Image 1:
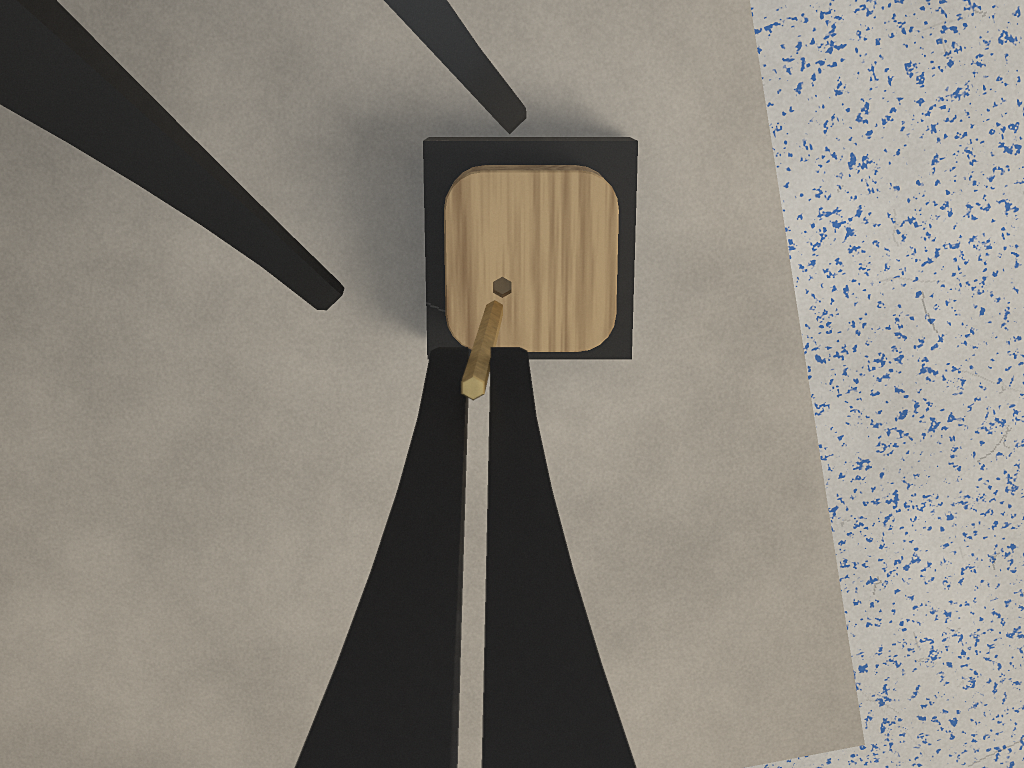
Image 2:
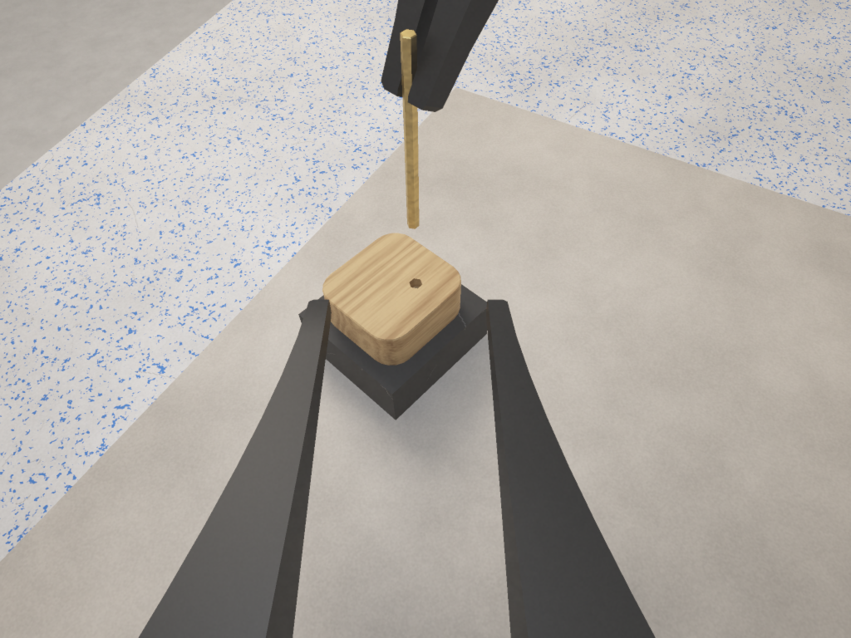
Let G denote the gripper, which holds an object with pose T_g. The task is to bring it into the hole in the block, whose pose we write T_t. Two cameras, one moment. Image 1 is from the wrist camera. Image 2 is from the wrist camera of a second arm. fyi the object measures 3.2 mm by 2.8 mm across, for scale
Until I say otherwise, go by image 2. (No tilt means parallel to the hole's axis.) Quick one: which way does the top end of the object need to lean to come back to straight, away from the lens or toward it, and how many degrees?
Away from the lens, 2°

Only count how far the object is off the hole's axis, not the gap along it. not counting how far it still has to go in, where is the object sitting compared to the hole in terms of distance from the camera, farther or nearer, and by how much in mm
nearer, 1.4 mm
